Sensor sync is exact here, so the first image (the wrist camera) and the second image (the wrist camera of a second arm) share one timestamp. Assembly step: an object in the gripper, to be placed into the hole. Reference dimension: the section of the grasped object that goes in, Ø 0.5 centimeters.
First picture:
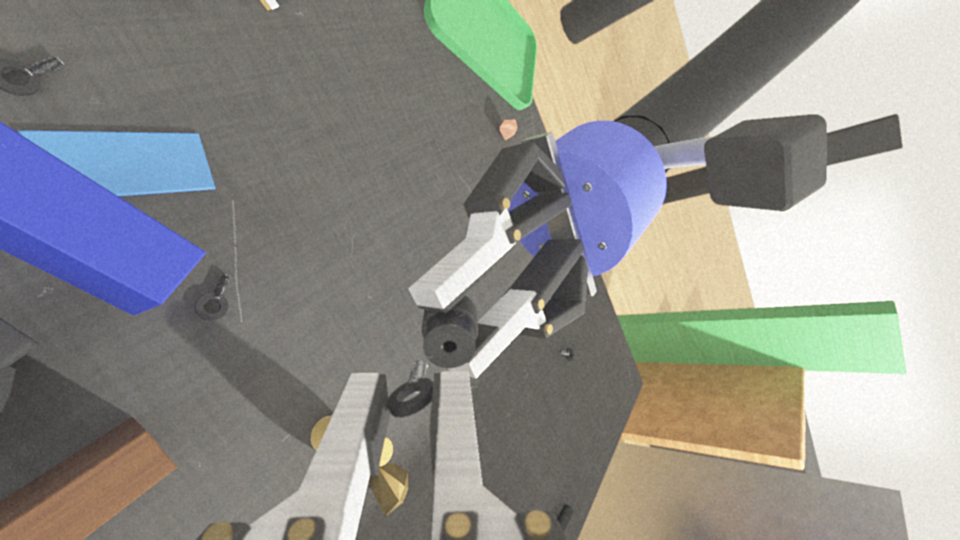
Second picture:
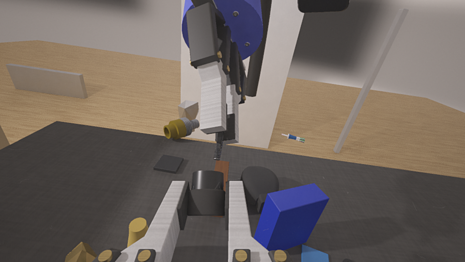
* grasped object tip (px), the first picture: [420, 364]
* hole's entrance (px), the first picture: [449, 347]
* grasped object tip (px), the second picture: [216, 159]
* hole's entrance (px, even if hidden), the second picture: [208, 173]
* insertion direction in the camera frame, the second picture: [0.00, 0.92, -0.39]

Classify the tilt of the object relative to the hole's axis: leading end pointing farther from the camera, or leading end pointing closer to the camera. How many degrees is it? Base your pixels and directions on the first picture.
7° farther
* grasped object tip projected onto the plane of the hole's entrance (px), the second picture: [216, 176]
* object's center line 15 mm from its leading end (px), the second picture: [220, 140]
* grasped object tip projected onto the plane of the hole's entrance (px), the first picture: [423, 345]
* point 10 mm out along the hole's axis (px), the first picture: [448, 363]

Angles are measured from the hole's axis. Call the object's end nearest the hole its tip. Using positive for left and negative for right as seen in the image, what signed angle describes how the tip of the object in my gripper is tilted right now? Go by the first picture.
-4°

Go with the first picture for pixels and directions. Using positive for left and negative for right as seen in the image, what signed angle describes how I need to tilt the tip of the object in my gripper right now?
4°
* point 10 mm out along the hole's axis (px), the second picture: [209, 158]
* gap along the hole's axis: 11.7 mm

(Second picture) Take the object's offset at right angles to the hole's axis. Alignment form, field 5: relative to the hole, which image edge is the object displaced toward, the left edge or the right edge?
Right edge

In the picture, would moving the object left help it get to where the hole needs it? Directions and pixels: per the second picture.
Yes
